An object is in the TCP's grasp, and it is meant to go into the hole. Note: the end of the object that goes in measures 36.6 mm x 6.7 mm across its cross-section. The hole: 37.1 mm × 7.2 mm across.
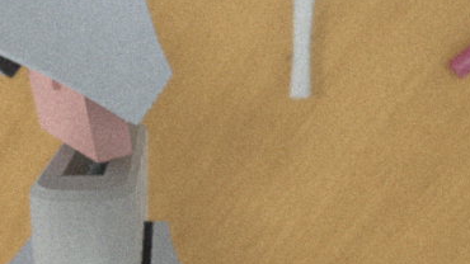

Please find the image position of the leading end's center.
(81, 139)

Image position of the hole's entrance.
(95, 148)

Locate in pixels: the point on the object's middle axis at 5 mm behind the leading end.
(76, 115)

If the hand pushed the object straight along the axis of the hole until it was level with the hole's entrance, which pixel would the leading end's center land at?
(81, 145)

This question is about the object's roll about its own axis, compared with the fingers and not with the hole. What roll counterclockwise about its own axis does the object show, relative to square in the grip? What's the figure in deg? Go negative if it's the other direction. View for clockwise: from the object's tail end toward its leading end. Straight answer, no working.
-15

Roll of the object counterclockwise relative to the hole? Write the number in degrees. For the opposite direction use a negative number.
27

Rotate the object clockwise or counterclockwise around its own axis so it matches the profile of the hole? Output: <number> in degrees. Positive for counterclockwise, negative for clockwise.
-27

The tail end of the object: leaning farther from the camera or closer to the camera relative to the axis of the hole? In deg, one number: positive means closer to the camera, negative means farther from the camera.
1

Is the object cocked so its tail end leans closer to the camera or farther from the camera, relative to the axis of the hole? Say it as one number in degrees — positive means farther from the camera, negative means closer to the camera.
-1

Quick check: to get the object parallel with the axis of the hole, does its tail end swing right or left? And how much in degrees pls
9° right

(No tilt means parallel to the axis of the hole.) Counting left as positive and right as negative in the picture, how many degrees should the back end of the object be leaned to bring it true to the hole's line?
-9°
